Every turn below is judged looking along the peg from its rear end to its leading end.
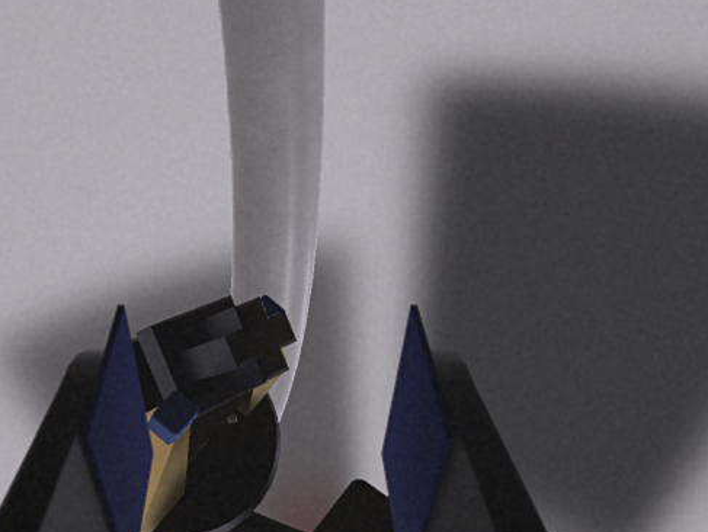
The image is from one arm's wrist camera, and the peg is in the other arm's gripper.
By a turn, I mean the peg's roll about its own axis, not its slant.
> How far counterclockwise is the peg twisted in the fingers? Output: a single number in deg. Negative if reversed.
20
